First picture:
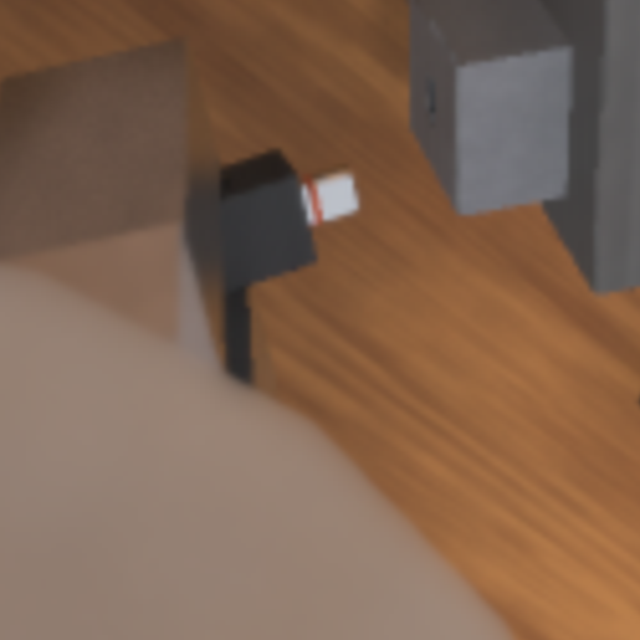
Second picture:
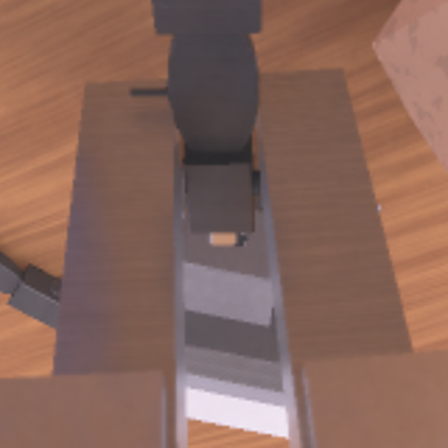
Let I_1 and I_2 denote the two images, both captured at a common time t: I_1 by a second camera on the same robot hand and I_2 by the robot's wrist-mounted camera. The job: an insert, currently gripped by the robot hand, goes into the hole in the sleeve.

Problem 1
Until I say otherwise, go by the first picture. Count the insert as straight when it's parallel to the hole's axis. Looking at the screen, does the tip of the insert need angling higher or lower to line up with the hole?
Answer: Lower

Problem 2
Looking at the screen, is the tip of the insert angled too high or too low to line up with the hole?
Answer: Too high

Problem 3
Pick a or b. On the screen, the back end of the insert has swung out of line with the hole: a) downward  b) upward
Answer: a

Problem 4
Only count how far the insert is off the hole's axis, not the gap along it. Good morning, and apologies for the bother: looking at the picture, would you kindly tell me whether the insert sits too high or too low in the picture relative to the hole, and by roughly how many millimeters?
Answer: Too low, by 6.2 mm

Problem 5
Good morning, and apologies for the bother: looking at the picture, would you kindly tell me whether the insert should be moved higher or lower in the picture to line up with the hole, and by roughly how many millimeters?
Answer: Higher, by 6.2 mm

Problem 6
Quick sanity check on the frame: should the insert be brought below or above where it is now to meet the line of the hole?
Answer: Above

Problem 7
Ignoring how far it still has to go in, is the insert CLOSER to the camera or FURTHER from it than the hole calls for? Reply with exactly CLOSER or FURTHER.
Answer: CLOSER
